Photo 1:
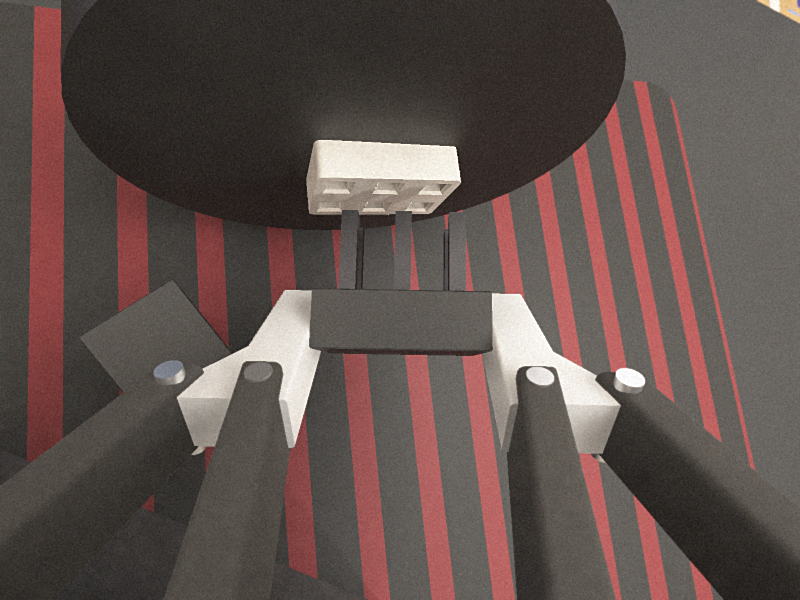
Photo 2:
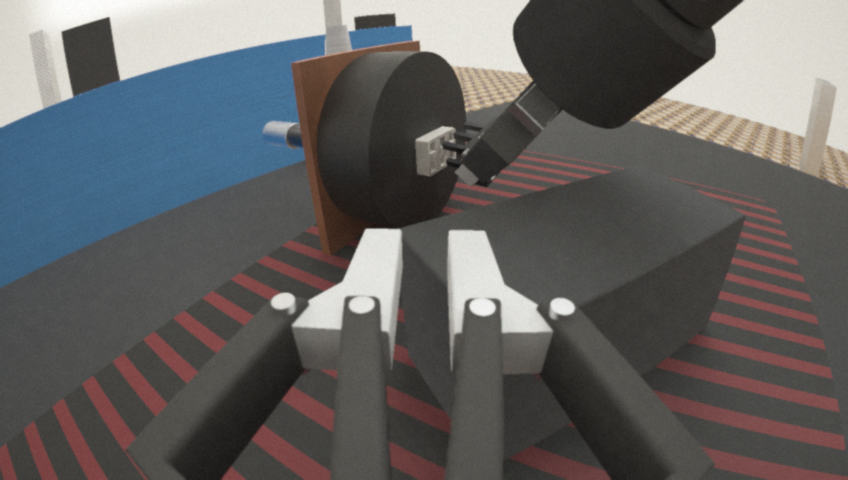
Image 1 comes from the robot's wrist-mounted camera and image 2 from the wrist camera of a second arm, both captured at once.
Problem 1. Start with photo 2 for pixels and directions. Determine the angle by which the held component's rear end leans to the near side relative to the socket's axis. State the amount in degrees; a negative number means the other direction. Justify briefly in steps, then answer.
If it were straight, the held component would be seen about 64° from end-on
It's seen about 57° from end-on
Its rear end leans 64 - 57 = 7° to the near side, so its leading end points to the far side
=> 7
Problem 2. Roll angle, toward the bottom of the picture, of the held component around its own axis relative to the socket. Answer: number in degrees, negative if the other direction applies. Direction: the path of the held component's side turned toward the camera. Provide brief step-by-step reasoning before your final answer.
Across its leading end, its midline runs from (454, 132) to (459, 153)
Matched to the socket, that would run from (456, 131) to (456, 154)
So it's rolled about 18° toward the bottom of the picture
=> 18
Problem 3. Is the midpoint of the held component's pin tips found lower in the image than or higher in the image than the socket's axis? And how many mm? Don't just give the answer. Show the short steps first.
Leading end at (456, 143), socket at (442, 151)
Gap along the axis ≈ 8.5 mm
Pushed straight in, it lands at (444, 141)
Its miss has a component of 10.0 px toward the top of the picture
Scale that way ≈ 1.58 px/mm
Offset = 10.0 / 1.58 = 6.3 mm
=> Higher, 6.3 mm
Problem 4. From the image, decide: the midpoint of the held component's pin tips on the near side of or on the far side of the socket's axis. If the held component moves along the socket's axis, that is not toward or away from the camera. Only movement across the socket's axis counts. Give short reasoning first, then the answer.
Photo 2: leading end at (456, 143), socket at (442, 151)
Photo 1: leading end at (403, 222), socket at (382, 198)
Let g be the gap along the axis, d the offset away from photo 2's camera, and s the offset downward in photo 2
s ≈ -6.3 mm
In photo 2 it looks 7.8 mm out along the axis: 0.88 g + 0.47 d + 0.01 s = 7.8
In photo 1 it looks 4.5 mm across the axis (right is positive): 0.8 d - 0.6 s = 4.5
Solving: g = 8.5 mm, d = 0.9 mm
=> Far side
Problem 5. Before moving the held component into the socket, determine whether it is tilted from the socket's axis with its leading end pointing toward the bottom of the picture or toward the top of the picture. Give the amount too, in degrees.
Up, 4°
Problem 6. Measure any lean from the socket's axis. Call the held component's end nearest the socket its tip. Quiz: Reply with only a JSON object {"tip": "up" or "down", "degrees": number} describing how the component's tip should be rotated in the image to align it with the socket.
{"tip": "down", "degrees": 4}
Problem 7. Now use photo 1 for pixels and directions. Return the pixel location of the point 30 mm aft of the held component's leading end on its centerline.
(401, 348)
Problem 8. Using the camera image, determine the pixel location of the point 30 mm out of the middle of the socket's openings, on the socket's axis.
(395, 315)
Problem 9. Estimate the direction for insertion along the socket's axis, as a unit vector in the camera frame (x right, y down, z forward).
[-0.11, -0.98, 0.15]
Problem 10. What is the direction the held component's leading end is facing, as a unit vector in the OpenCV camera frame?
[0.02, -0.99, 0.16]
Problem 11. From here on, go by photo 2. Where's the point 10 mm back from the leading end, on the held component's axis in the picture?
(470, 145)
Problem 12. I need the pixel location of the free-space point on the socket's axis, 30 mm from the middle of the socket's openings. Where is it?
(486, 157)
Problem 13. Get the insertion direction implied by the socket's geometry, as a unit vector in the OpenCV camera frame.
[-0.86, -0.22, 0.47]
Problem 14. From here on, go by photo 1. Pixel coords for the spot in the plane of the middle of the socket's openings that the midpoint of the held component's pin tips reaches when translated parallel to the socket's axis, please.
(400, 189)
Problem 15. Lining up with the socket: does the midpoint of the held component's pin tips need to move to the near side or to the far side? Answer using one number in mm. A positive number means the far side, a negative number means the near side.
4.4
